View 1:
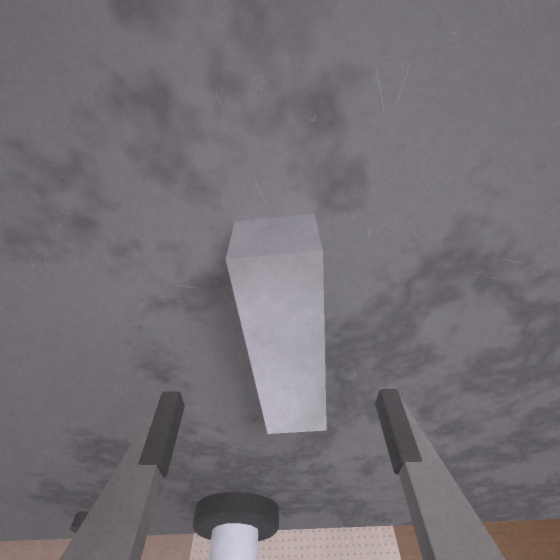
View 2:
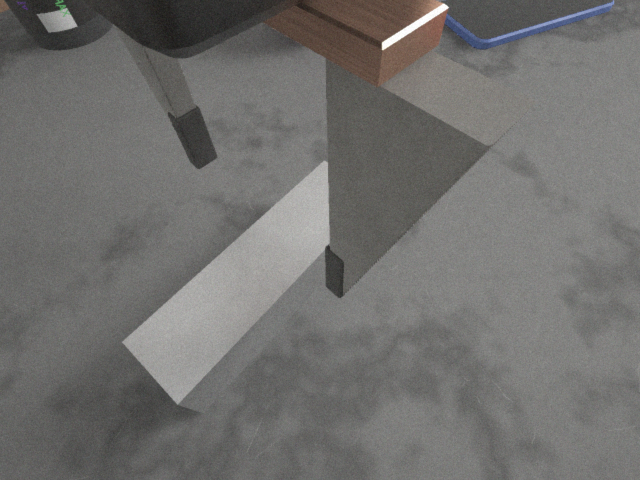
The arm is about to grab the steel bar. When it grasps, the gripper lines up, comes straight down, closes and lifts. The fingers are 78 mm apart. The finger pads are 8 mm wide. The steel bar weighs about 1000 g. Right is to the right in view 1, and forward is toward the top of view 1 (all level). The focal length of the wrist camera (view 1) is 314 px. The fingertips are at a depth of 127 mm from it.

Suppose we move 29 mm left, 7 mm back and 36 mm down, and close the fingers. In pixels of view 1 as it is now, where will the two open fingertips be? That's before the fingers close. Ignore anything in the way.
(145, 342) and (299, 341)

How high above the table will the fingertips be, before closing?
17 mm

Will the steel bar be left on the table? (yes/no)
yes

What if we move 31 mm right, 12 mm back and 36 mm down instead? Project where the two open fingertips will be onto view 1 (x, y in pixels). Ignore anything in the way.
(263, 348) and (413, 347)

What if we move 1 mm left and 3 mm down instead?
(181, 393) and (372, 391)

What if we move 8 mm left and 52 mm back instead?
(186, 458) and (341, 456)

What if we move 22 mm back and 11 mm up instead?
(186, 453) and (373, 451)

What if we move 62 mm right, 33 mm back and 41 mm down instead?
(319, 366) and (455, 365)
